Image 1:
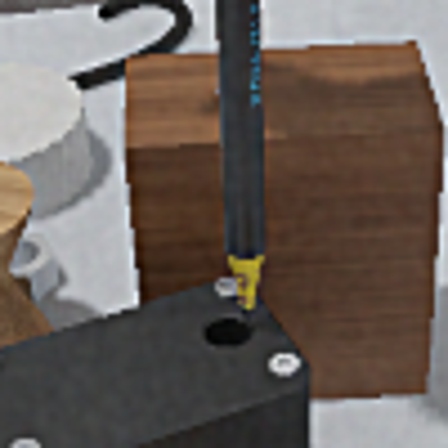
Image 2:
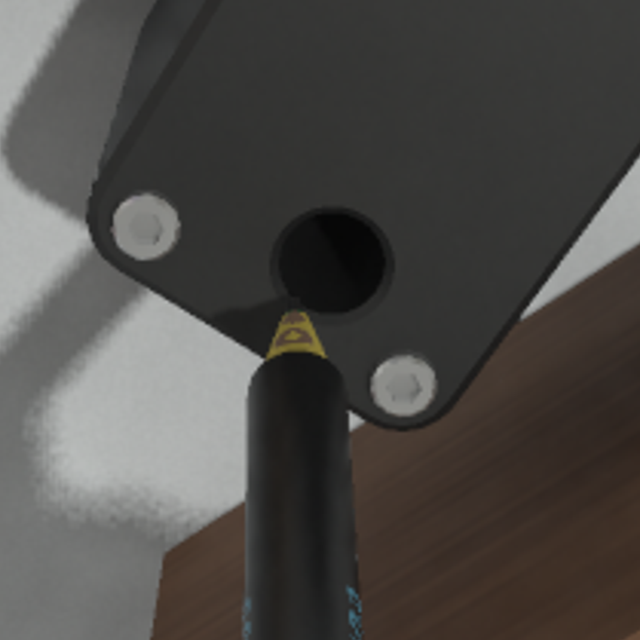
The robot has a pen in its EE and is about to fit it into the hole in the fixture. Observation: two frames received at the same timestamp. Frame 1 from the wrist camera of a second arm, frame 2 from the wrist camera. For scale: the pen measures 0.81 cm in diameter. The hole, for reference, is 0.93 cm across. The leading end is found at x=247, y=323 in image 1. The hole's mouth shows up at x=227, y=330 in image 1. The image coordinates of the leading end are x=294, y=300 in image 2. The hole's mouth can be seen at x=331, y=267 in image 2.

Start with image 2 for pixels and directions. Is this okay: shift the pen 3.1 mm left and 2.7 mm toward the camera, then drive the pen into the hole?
Not yet. That move goes the wrong way. Swing the pen's tail end 2 deg left and 4 deg toward the camera, pivoting on its leading end. Shift the pen 3.1 mm right and 2.7 mm toward the camera. Then push it straight in.
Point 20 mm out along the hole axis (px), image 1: x=223, y=252
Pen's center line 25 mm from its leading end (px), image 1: x=244, y=219
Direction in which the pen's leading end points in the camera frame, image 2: [0.02, -0.58, 0.81]
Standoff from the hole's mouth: 1.2 mm
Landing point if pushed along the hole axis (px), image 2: x=295, y=295
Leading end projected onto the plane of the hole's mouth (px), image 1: x=248, y=328

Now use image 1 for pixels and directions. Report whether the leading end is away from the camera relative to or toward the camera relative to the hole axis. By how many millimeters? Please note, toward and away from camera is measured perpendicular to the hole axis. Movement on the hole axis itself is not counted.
0.3 mm away

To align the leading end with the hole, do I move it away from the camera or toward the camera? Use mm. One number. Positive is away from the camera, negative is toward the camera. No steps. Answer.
-0.3
